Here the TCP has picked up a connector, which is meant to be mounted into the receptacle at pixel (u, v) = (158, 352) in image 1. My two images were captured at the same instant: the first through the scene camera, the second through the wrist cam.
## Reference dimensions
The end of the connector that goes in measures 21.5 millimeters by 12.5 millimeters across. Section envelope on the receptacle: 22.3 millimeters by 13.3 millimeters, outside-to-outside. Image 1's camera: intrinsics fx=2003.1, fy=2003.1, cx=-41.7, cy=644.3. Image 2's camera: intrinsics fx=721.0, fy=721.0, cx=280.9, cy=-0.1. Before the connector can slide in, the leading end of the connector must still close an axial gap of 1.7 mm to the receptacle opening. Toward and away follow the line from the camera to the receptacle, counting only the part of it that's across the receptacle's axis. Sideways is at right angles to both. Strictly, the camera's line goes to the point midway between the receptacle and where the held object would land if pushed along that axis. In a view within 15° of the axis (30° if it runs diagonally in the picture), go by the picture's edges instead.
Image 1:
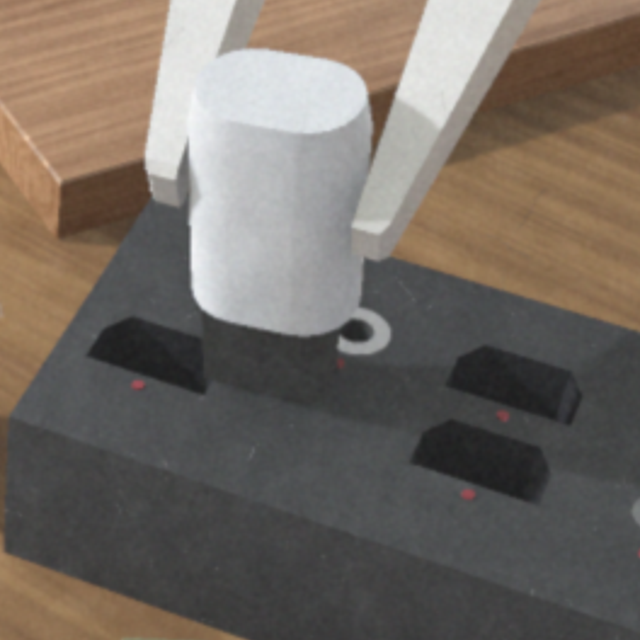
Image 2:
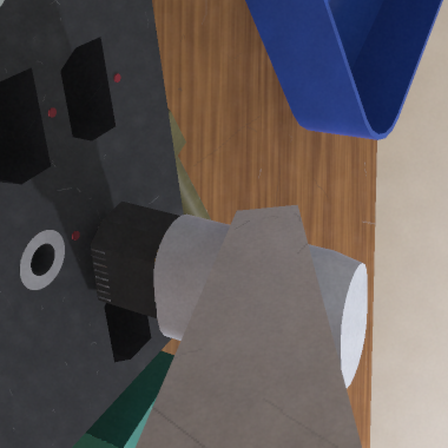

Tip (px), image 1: [274, 366]
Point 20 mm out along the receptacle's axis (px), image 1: [168, 264]
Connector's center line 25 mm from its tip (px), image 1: [276, 260]
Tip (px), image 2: [110, 255]
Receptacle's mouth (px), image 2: [127, 317]
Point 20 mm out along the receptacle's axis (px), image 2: [194, 339]
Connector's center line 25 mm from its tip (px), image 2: [204, 282]
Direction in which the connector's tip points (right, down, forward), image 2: [-0.92, -0.10, 0.38]
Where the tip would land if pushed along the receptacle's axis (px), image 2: [104, 253]
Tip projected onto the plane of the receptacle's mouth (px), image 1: [273, 373]
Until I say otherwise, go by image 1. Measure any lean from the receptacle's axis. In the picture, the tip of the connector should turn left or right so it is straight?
left
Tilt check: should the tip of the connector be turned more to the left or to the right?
left
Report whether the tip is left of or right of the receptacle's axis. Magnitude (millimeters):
20.3 mm right
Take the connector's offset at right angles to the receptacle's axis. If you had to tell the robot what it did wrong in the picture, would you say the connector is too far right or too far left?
I'd say it's too far right.
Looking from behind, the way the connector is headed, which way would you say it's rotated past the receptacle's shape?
Counterclockwise.
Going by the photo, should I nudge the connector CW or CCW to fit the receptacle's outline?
Nudge it 2° CW.
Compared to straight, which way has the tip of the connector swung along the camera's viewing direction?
Away from the camera
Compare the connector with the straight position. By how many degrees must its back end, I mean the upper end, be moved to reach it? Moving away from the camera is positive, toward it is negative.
+4°
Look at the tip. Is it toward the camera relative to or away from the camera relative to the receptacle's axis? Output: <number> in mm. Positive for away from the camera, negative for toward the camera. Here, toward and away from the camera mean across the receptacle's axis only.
-1.7
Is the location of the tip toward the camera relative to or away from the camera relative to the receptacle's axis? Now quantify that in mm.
1.7 mm toward
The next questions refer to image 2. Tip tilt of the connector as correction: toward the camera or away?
As correction, the tip should be tilted 7° away from the camera.
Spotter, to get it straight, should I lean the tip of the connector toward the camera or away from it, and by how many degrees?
Away from the camera, 7°
